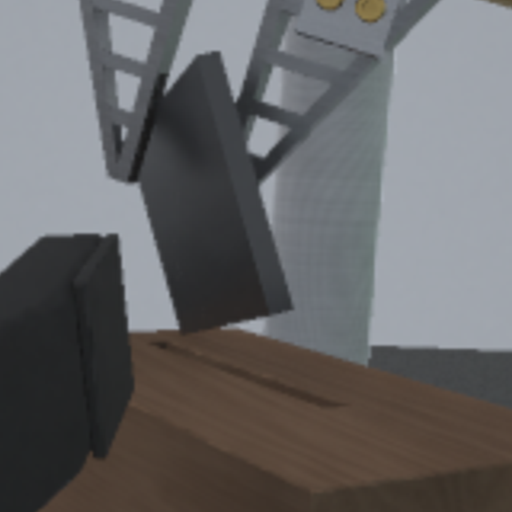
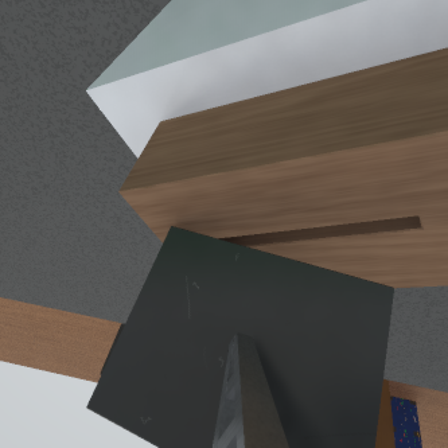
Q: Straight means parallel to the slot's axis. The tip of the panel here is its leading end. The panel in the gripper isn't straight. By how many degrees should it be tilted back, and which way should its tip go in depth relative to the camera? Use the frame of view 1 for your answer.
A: 7°, tip away from the camera

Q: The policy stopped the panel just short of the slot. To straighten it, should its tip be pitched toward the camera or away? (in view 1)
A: Its tip should be pitched away from the camera.

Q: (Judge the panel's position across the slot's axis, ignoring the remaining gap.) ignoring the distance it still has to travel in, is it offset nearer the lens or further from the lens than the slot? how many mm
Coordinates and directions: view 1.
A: further from the lens, 7.6 mm

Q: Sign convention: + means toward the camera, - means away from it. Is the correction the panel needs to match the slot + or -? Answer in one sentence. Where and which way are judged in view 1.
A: The correction is +.

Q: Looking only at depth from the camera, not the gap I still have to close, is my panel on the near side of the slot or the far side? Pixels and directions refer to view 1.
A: It's on the far side.

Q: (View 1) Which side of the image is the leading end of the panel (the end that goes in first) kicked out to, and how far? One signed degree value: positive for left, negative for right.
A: -19°

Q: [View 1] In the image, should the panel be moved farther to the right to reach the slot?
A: Yes

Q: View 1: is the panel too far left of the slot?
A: yes

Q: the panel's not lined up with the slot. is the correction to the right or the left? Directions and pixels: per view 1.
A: to the right
